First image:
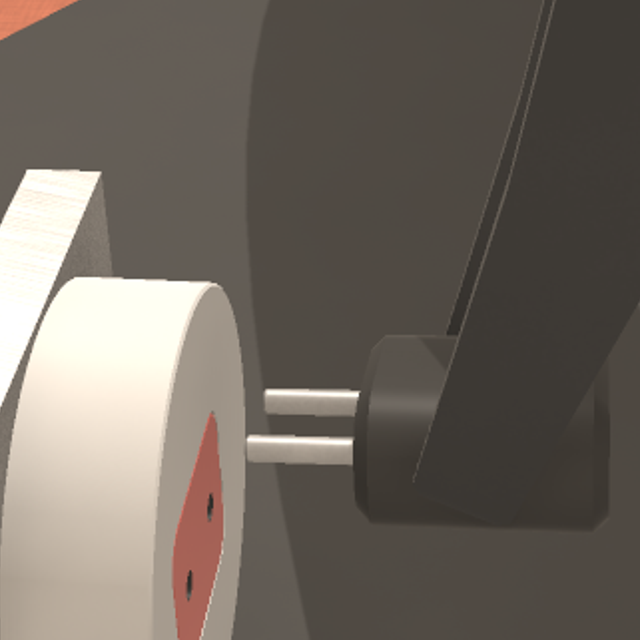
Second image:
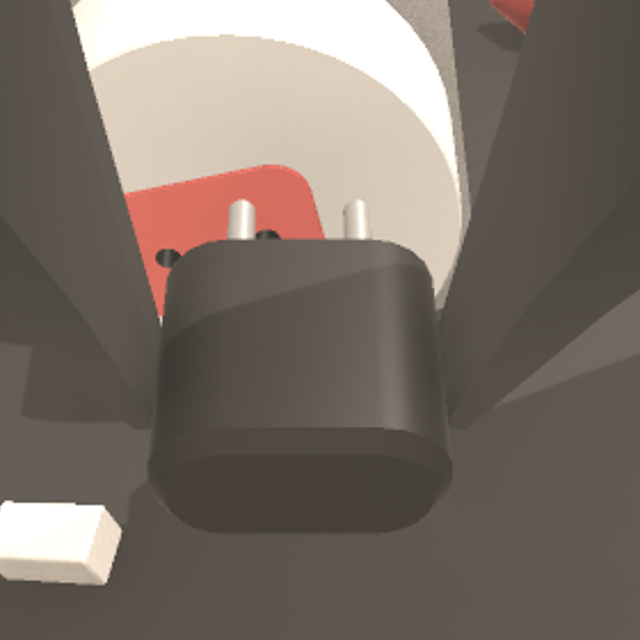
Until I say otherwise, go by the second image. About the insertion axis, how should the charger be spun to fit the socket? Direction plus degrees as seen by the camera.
CCW 14°

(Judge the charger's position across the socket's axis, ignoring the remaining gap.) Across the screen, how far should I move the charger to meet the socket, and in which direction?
14 mm to the left

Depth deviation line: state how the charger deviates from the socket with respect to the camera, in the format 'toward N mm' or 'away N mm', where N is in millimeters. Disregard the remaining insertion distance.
toward 16 mm

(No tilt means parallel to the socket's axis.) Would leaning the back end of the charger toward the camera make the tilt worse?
Yes
